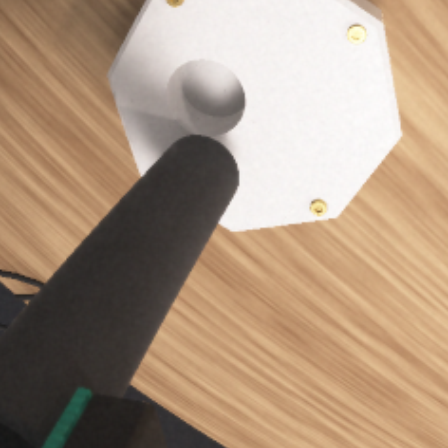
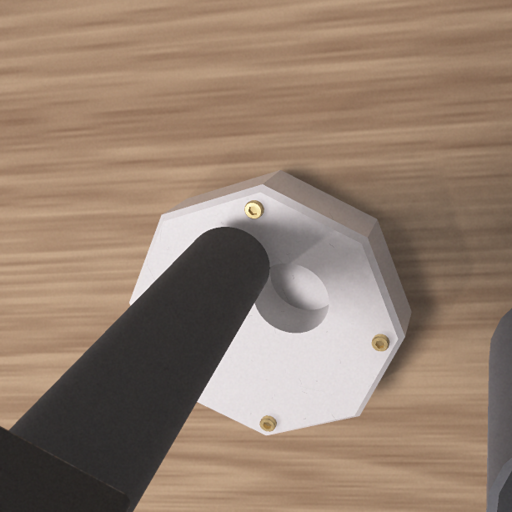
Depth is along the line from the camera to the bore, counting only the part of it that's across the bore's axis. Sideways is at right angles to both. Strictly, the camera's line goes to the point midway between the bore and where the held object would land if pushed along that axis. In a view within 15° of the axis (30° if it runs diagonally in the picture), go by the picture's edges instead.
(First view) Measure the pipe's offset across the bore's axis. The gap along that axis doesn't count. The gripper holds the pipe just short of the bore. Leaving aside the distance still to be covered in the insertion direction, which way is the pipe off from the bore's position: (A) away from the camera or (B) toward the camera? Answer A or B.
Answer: A
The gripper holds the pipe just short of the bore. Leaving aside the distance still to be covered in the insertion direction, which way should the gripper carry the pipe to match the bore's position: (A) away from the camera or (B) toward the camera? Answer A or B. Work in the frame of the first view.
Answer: B
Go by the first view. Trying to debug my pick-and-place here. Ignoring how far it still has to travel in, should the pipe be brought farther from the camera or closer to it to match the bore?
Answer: Closer
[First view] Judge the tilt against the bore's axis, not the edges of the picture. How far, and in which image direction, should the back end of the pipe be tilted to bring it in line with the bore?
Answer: 5.5° to the right
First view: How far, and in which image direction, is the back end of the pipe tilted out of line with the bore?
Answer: 5.5° to the left
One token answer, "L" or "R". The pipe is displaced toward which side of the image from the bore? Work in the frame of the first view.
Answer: R
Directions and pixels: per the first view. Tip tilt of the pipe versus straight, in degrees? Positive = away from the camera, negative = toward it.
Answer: +2.0°
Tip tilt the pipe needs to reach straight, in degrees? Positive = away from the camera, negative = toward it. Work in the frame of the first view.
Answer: -2.0°
